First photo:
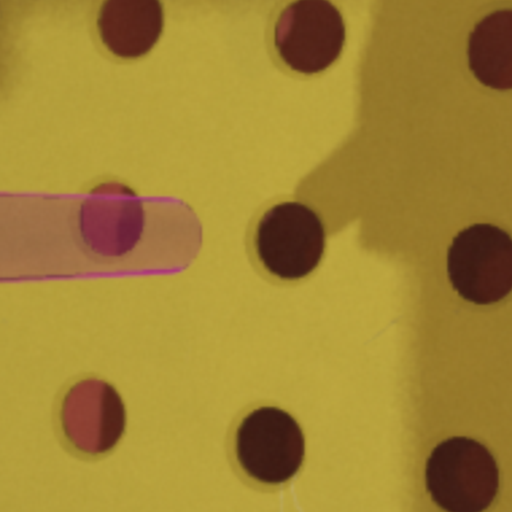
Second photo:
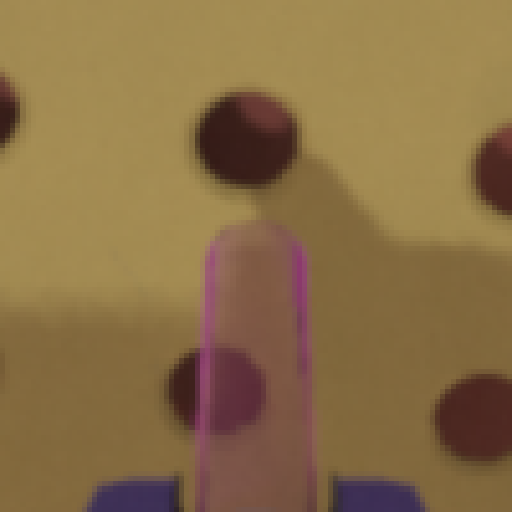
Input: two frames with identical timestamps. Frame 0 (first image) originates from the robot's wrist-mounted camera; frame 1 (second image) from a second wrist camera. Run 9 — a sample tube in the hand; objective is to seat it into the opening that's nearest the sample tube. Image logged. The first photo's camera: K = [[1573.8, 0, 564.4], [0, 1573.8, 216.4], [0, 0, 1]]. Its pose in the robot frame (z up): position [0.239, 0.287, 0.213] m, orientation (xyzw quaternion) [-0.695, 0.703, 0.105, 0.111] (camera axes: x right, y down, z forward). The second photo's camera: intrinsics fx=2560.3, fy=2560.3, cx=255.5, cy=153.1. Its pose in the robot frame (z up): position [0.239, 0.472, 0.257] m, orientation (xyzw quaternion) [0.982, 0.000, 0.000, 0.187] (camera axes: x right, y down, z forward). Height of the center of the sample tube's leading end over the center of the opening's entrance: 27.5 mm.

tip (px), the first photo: (171, 235)
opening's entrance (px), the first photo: (286, 240)
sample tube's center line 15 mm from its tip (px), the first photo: (94, 236)
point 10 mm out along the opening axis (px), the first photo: (248, 241)
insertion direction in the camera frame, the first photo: [0.30, 0.01, 0.95]
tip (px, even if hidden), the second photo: (255, 262)
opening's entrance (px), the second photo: (247, 144)
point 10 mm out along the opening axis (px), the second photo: (247, 184)
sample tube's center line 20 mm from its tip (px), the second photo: (255, 366)
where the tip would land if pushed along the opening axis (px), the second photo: (255, 144)
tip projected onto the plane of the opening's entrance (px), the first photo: (286, 234)
